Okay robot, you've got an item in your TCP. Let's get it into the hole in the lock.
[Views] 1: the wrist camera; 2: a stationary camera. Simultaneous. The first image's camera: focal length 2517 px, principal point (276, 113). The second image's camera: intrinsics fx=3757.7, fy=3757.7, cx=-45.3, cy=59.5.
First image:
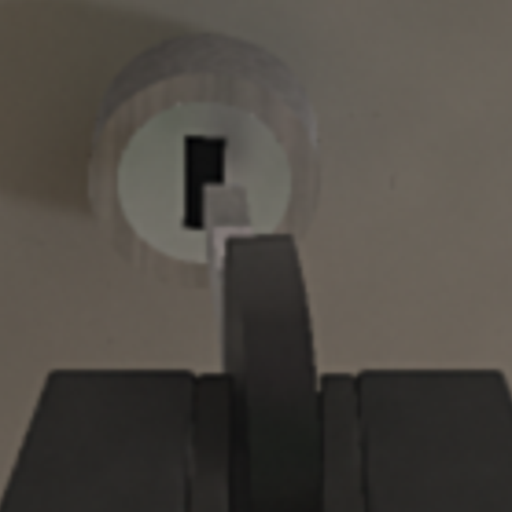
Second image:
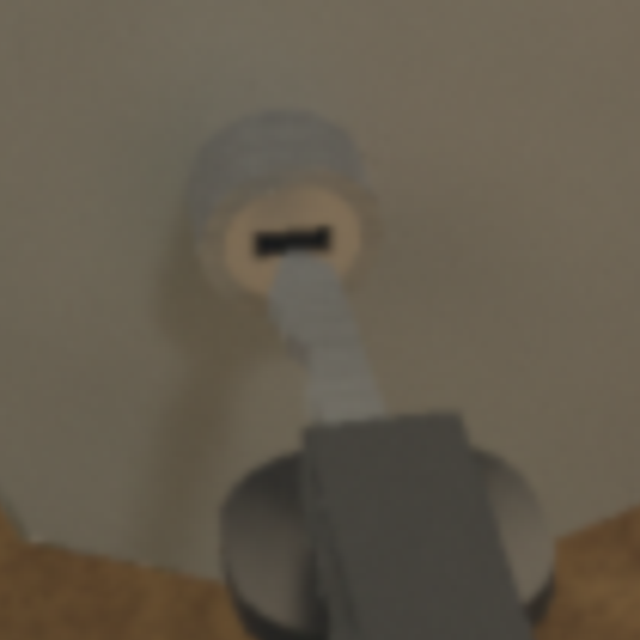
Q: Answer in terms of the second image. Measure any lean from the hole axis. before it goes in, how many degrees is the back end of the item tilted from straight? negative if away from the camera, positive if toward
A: +4°

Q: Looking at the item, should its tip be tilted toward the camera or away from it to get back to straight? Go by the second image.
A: toward

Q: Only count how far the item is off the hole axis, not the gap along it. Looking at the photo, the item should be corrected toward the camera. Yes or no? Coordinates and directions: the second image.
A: No

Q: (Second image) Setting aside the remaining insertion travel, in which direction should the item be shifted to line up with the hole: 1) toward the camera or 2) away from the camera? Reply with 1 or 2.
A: 2

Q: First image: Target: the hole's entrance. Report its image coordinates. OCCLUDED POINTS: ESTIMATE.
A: (204, 183)

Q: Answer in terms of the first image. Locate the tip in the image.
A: (222, 197)

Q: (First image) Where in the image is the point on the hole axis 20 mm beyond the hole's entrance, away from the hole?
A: (200, 286)

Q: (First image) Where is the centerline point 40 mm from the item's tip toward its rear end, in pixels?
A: (261, 442)

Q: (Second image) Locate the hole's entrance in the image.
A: (292, 242)

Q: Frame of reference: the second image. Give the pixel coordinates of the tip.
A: (291, 265)

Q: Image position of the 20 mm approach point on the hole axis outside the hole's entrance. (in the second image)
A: (330, 368)

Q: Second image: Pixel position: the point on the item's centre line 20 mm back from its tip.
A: (330, 383)

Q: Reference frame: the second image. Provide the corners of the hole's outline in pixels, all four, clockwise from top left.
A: (252, 232), (331, 225), (331, 251), (252, 259)

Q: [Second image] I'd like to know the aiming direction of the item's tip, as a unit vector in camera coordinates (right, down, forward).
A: [-0.10, -0.48, 0.87]

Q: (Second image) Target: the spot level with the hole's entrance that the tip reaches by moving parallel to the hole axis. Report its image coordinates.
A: (281, 231)

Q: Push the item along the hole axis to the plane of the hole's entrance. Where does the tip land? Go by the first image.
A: (222, 170)

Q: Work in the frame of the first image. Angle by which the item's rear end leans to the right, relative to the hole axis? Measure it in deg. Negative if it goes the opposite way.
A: 4

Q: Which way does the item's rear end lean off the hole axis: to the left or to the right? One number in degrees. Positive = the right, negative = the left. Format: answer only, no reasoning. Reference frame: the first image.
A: 4
